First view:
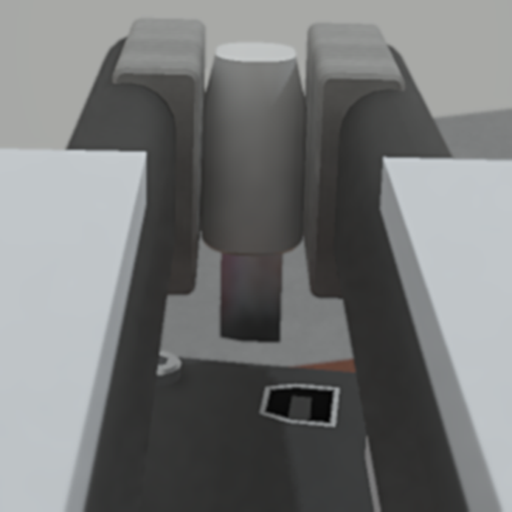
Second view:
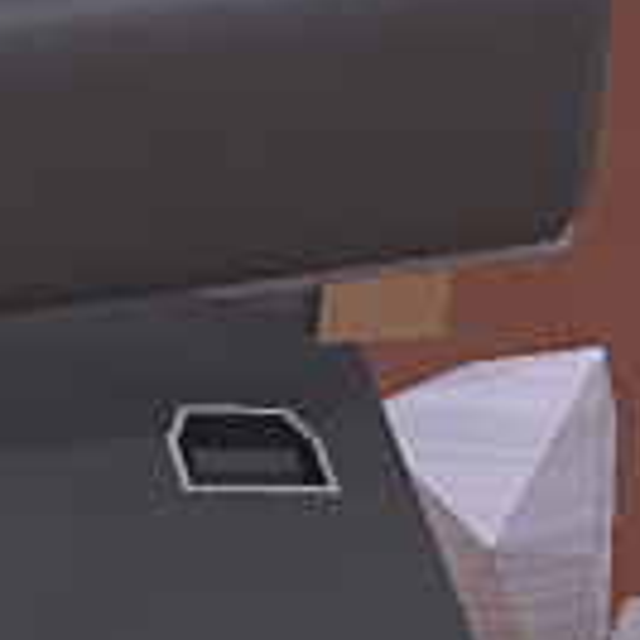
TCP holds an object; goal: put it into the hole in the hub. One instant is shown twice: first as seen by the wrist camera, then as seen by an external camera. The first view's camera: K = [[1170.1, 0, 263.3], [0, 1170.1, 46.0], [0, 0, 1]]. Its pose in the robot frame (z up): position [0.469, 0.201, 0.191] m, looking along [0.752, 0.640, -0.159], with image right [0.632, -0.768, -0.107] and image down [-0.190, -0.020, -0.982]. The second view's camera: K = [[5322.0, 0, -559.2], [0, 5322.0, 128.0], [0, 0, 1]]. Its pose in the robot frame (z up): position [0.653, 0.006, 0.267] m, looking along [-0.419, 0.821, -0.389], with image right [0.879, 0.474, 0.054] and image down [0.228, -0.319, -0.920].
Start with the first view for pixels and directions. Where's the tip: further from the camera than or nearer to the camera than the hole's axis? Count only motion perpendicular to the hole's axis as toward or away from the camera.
further

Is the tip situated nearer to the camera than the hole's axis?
no

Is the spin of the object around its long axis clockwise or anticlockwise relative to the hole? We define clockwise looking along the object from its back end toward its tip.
anticlockwise

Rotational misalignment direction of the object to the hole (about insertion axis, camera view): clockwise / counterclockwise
counterclockwise

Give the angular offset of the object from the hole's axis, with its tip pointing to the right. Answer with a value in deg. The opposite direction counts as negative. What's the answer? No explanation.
1

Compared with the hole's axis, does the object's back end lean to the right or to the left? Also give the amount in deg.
left, 1°

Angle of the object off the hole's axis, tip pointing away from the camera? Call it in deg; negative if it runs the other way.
1

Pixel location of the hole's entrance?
(299, 403)

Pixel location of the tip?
(249, 329)

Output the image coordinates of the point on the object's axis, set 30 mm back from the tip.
(254, 89)

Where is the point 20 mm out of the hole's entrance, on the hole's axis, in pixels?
(308, 239)

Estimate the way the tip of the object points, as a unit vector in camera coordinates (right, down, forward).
[-0.02, 0.98, 0.19]

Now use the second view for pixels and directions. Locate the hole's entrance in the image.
(247, 449)

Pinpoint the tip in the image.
(356, 310)

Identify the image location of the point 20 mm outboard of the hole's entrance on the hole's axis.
(297, 165)

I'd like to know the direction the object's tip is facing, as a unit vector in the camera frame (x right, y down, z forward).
[-0.05, 0.86, 0.51]

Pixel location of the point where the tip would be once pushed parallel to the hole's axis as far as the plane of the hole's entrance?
(342, 384)

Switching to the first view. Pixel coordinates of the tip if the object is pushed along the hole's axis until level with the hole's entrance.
(247, 370)

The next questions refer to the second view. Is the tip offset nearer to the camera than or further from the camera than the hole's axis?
further

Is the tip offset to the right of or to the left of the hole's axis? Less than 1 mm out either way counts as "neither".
right

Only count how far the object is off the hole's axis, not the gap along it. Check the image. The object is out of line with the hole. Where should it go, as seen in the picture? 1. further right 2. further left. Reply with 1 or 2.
2
